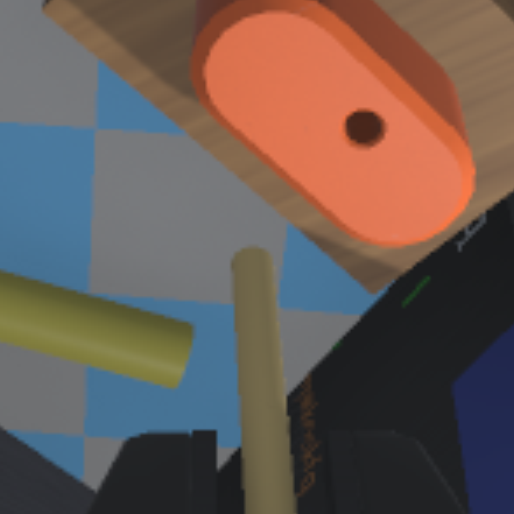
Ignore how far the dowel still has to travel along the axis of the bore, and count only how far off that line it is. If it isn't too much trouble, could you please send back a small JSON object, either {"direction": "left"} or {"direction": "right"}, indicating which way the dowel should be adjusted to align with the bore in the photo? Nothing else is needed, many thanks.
{"direction": "right"}

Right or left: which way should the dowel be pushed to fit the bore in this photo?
It should be pushed to the right.

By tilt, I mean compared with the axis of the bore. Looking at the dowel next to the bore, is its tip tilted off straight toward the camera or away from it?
Its tip is tilted off toward the camera.

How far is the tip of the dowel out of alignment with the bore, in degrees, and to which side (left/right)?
3 degrees, left

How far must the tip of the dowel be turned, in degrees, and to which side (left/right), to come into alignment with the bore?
3 degrees, right

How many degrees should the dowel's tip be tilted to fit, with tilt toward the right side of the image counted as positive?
3°
